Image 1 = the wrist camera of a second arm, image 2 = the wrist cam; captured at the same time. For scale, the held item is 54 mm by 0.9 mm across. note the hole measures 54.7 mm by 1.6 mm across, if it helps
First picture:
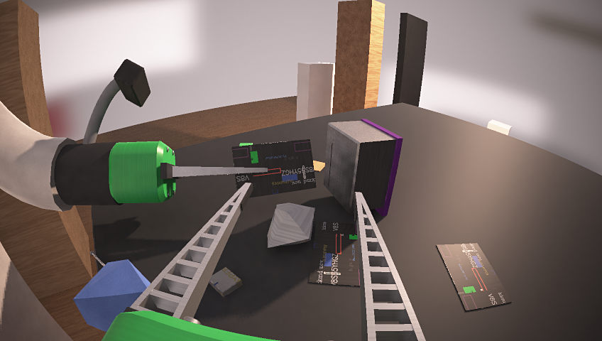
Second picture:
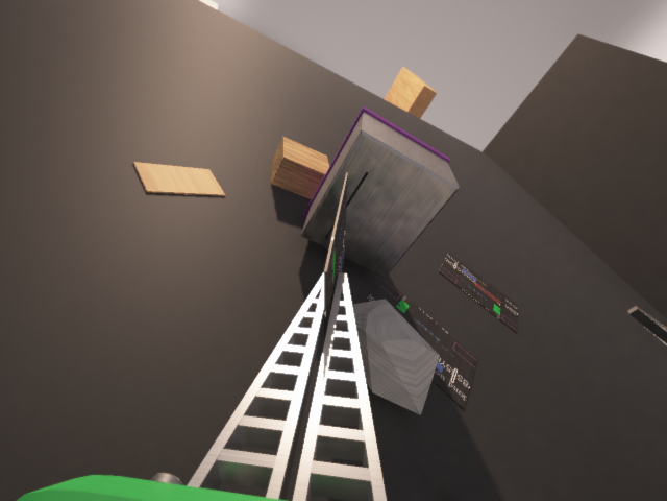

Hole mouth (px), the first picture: (330, 165)
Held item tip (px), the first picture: (313, 163)
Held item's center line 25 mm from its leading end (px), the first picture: (291, 166)
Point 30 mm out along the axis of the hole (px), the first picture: (305, 168)
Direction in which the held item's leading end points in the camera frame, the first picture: [0.94, -0.12, 0.32]
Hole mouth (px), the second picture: (344, 208)
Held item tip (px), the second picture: (345, 218)
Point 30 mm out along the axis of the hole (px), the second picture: (340, 233)
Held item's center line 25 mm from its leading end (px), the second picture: (341, 241)
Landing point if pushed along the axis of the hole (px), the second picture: (347, 201)
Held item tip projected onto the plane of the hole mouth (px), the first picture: (330, 161)
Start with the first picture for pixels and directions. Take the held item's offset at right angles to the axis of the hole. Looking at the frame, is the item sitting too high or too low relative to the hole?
Too high
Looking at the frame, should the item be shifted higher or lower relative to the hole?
Lower
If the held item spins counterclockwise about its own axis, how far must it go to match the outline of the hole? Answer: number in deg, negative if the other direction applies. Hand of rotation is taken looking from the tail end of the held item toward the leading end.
-27
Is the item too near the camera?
Yes
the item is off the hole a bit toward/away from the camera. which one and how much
toward, 1.8 mm
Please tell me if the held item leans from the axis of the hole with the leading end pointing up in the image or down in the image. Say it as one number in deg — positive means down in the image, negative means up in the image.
0
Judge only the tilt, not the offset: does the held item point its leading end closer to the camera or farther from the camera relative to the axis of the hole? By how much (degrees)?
1° closer
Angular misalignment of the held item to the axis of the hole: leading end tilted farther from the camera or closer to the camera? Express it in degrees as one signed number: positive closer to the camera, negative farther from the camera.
+1
